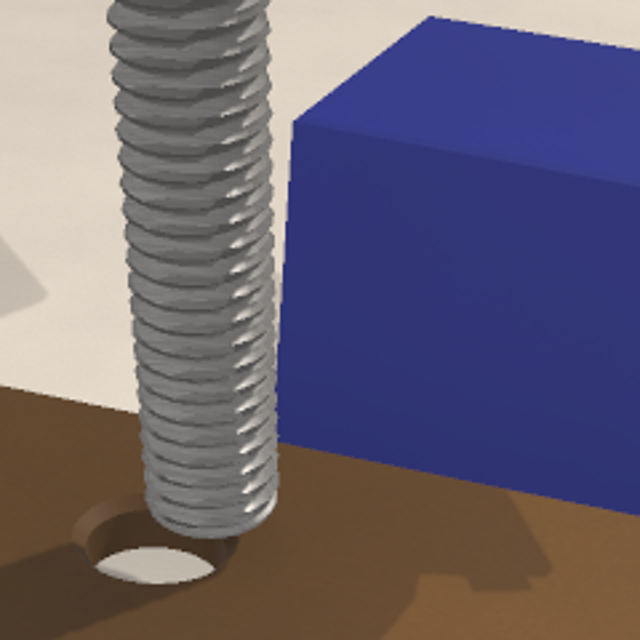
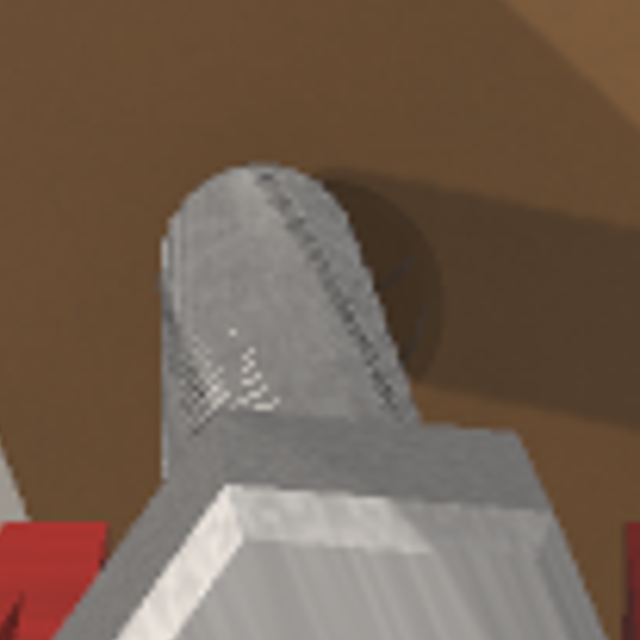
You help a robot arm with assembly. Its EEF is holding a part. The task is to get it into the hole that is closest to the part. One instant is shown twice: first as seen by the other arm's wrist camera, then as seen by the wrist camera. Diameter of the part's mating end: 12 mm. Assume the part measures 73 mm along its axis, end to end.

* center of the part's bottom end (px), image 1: (212, 501)
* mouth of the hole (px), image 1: (155, 536)
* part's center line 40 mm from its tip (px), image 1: (190, 60)
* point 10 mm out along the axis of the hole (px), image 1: (157, 439)
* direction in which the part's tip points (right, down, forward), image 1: [0.03, 0.76, 0.65]
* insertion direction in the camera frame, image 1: [-0.05, 0.81, 0.58]
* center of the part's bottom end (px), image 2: (257, 262)
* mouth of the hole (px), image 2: (321, 306)
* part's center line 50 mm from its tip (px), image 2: (311, 559)
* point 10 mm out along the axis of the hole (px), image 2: (313, 352)
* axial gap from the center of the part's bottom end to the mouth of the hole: 3.6 mm
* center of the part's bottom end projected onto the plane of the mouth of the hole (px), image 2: (262, 247)
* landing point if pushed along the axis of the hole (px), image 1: (211, 535)
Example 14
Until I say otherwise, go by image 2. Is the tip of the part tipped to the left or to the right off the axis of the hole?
left
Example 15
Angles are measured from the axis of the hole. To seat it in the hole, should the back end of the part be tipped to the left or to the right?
left
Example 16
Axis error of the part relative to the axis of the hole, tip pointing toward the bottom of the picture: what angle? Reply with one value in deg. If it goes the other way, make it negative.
0
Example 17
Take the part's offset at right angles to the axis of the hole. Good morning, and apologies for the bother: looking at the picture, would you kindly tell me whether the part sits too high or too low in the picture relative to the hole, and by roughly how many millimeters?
Too high, by 3.5 mm
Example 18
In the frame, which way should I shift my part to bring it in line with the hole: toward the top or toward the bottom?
bottom
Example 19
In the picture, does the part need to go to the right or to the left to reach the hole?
It needs to go to the right.
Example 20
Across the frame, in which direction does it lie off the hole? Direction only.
left
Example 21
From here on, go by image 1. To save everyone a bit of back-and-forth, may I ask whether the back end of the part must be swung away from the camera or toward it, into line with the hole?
Away
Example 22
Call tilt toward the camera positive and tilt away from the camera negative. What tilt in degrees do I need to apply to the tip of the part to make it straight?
+5°
